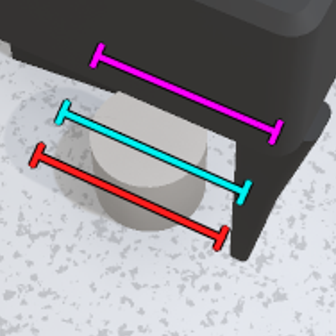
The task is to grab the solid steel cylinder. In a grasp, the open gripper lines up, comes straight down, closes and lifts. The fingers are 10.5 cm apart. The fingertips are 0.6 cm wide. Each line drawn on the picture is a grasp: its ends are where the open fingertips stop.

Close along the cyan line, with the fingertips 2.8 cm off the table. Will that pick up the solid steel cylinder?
Yes
